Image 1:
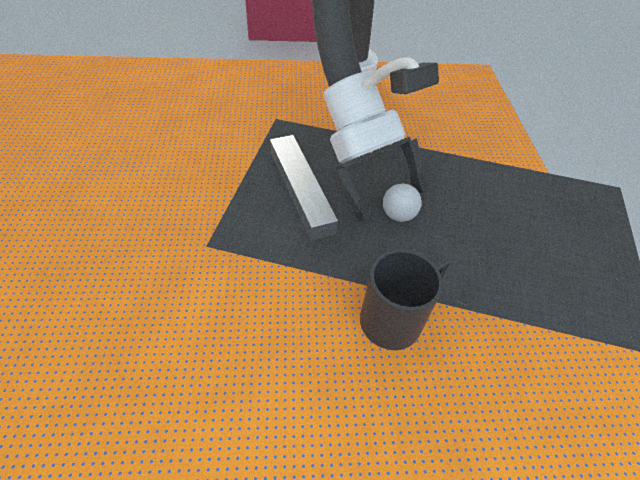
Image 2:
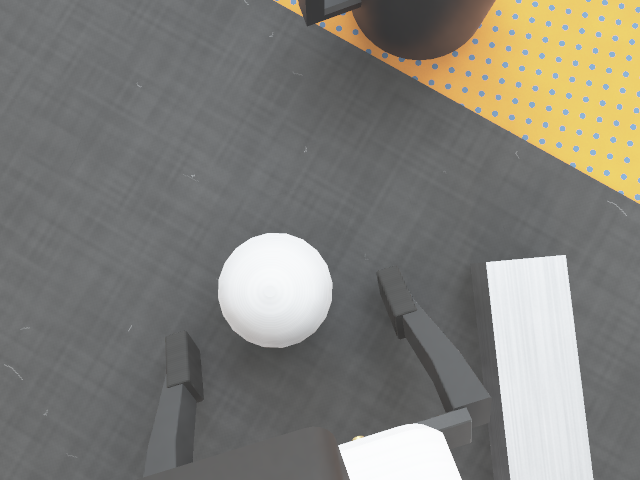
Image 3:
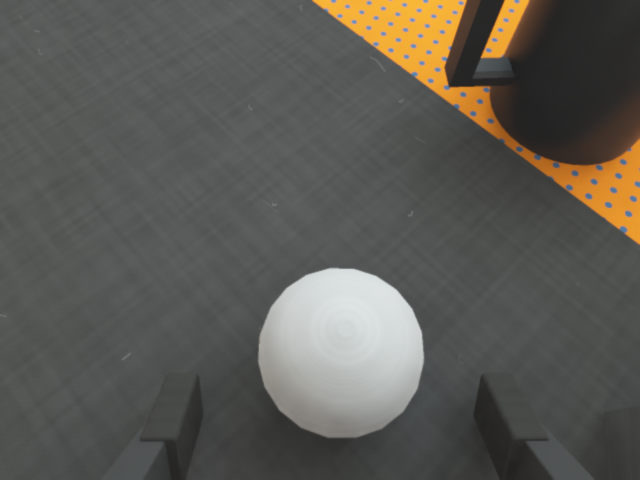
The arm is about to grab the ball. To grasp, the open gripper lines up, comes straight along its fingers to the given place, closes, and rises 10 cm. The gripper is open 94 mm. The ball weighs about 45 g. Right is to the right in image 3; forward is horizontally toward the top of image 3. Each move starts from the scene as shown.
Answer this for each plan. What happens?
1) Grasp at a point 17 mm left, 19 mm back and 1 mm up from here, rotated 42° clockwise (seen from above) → The fingers miss it, and close on air.
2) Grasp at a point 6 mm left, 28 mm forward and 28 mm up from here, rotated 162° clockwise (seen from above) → It slips out as the fingers close.
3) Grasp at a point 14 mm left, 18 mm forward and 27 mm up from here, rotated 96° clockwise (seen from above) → It slips out of the fingers as they lift.
